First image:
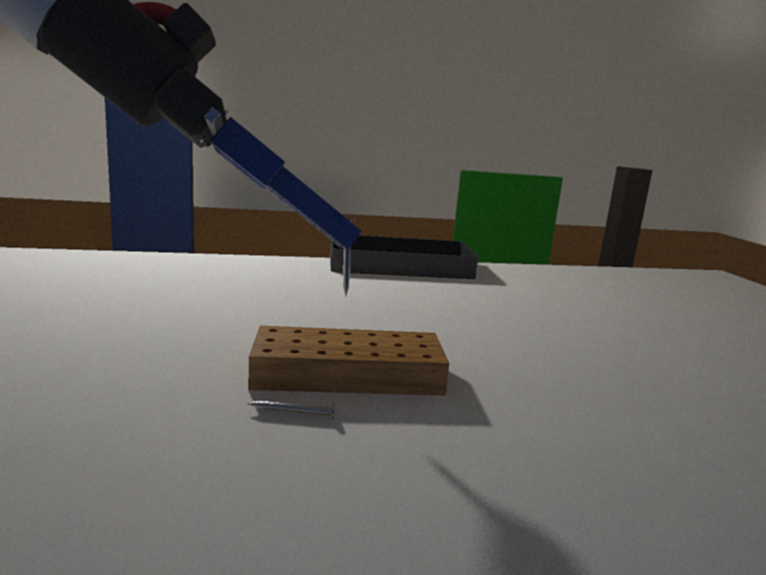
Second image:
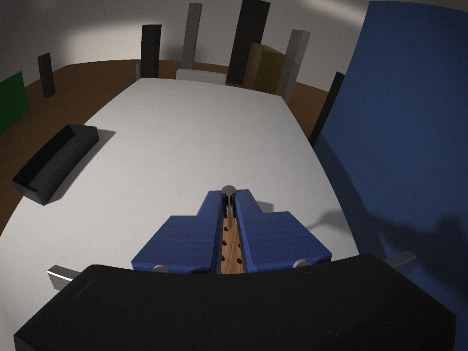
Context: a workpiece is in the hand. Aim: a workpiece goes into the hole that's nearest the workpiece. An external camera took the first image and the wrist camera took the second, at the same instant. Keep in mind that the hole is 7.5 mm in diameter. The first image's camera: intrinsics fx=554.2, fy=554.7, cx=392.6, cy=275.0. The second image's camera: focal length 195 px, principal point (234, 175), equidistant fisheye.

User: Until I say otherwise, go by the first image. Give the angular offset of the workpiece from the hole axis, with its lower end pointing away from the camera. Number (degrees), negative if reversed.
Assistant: -11

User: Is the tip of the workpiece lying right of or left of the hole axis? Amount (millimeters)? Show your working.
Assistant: Lower end at (345, 296), hole at (347, 343)
Gap along the axis ≈ 39.4 mm
Pushed straight in, it lands at (342, 343)
Its miss has a component of 5.0 px left
Scale that way ≈ 1.24 px/mm
Offset = 5.0 / 1.24 = 4.0 mm
Answer: left, 4.0 mm

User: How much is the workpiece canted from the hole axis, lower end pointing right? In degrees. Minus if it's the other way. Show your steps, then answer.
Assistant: Lower end at (345, 296)
50 mm back along its center line: (347, 233)
If it were straight, that would be at (349, 234)
The difference has a component of 2.2 px left
At about 1.3 px/mm, that's 2.2 / 1.3 = 1.7 mm
Its upper end leans asin(1.7 / 50) = 2° that way, so its lower end points right
Answer: 2
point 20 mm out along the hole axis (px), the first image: (349, 319)
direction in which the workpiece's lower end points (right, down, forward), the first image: [-0.04, 1.00, 0.09]
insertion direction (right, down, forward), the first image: [-0.08, 0.96, 0.27]
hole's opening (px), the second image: (224, 242)
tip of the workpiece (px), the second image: (230, 229)
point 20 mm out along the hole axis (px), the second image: (227, 235)
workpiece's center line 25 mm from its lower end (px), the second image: (229, 215)
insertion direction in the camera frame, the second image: [-0.18, 0.72, 0.67]
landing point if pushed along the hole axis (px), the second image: (224, 245)
